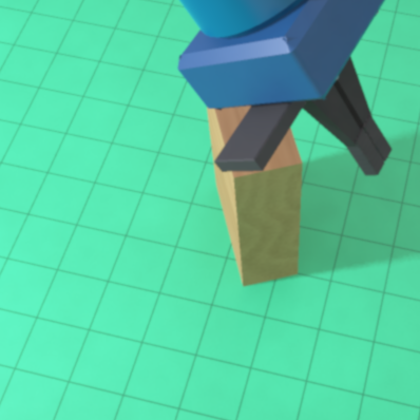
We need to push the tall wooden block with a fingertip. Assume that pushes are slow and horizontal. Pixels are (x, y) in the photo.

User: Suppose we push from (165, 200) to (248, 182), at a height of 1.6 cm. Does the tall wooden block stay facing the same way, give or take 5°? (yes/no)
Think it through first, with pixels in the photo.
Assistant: In the photo, it goes mostly right.
The center of mass is at (253, 175). Projected to the push's height, it's at (255, 212).
The push's line passes above the center of mass.
Pushing right, above the center of mass, turns it clockwise.
Answer: no
